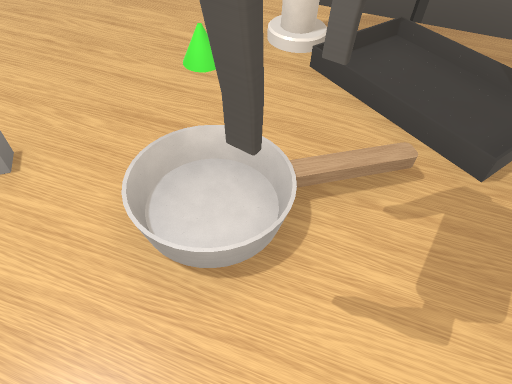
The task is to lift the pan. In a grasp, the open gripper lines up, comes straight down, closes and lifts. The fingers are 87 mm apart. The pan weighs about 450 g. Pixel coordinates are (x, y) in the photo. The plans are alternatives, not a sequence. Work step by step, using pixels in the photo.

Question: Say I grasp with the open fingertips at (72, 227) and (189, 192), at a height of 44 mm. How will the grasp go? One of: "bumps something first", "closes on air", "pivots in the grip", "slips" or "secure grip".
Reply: Way in: clear.
Between the pads: nothing. They close 6 mm short of it.
Answer: closes on air

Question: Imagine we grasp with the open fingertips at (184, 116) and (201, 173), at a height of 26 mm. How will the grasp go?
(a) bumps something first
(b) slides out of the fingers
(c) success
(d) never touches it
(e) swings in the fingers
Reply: Way in: clear.
The fingers overlap it by 11 mm from their tips.
Width at the pads: 6 mm
Once gripped, the pads press on it about 10° from head-on.
Weight: about 450 g
Center of mass: (223, 195), 71 mm horizontally from the middle of where it's gripped
That's more twist than the pads can resist.
Answer: e
